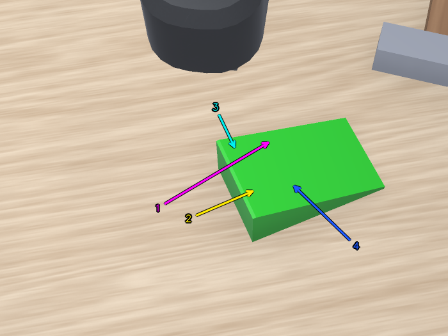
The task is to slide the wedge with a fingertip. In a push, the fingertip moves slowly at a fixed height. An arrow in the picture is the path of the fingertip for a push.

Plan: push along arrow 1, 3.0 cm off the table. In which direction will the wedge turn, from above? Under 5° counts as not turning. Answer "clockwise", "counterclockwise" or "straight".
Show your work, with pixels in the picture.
The push goes from (165, 203) to (267, 142).
In the picture, it goes mostly right.
The center of mass is at (283, 177). Projected to the push's height, it's at (284, 163).
The push's line passes above the center of mass.
Pushing right, above the center of mass, turns it clockwise.
Answer: clockwise
